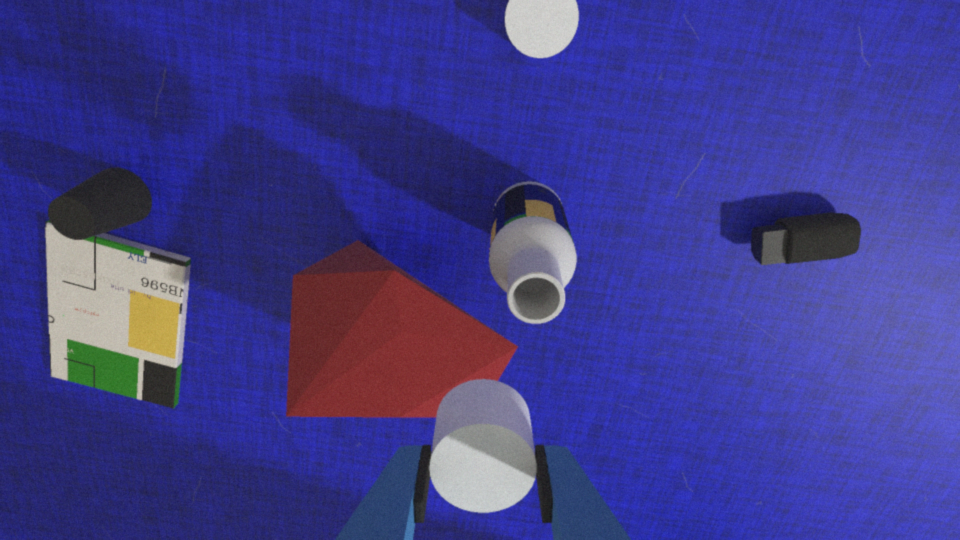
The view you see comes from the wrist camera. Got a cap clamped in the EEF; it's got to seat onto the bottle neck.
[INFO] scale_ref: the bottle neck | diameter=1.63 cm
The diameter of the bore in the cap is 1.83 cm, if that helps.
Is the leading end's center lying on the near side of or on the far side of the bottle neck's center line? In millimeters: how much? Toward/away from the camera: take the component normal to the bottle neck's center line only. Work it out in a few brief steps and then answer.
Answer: Leading end at (483, 419), bottle neck at (536, 299)
Gap along the axis ≈ 28.4 mm
Pushed straight on, it lands at (487, 356)
Its miss has a component of 57.2 px to the far side
Scale that way ≈ 3.0 px/mm
Offset = 57.2 / 3.0 = 19.1 mm
So: Far side, 19.1 mm
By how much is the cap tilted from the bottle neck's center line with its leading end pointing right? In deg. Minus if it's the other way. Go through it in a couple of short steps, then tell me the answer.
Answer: Leading end at (483, 419)
10 mm back along its center line: (483, 444)
If it were straight, that would be at (481, 448)
The difference has a component of 2.0 px right
At about 4.3 px/mm, that's 2.0 / 4.3 = 0.5 mm
Its back end leans asin(0.5 / 10) = 3° that way, so its leading end points left
So: -3
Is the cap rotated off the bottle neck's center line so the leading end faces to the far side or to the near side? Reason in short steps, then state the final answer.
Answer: Leading end at (483, 419)
10 mm back along its center line: (483, 444)
If it were straight, that would be at (481, 448)
The difference has a component of 3.1 px to the near side
At about 3.36 px/mm, that's 3.1 / 3.36 = 0.9 mm
Its back end leans asin(0.9 / 10) = 5° that way, so its leading end points to the far side
So: Far side
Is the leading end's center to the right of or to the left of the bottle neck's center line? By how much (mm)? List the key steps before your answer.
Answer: Leading end at (483, 419), bottle neck at (536, 299)
Gap along the axis ≈ 28.4 mm
Pushed straight on, it lands at (487, 356)
Its miss has a component of 48.8 px left
Scale that way ≈ 3.46 px/mm
Offset = 48.8 / 3.46 = 14.1 mm
So: Left, 14.1 mm
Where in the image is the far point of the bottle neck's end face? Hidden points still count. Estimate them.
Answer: (535, 324)
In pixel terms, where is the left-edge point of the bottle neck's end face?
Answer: (507, 299)
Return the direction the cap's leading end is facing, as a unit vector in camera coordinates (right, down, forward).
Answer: [0.00, -0.32, 0.95]
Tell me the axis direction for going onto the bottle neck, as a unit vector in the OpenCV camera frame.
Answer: [0.05, -0.41, 0.91]
